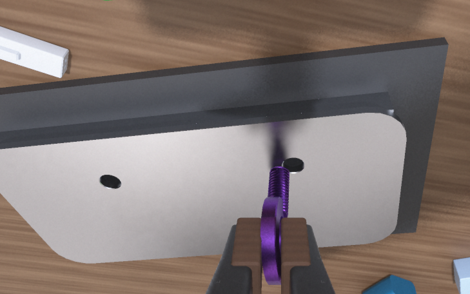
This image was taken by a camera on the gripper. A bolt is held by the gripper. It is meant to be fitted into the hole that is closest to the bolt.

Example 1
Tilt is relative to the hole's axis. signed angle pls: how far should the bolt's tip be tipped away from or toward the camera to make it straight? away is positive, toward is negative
+4°

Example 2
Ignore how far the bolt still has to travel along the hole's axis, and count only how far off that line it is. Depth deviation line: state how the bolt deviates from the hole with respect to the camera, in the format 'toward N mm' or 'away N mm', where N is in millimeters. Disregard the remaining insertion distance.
away 2.0 mm

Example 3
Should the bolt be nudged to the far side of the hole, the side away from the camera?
No

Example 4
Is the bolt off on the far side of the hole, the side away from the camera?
Yes

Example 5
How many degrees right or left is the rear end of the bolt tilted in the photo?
3° left.

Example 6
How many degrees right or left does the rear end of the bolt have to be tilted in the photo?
3° right.

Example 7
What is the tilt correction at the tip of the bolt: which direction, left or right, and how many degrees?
Left, 3°

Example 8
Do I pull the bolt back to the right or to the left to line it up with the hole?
right
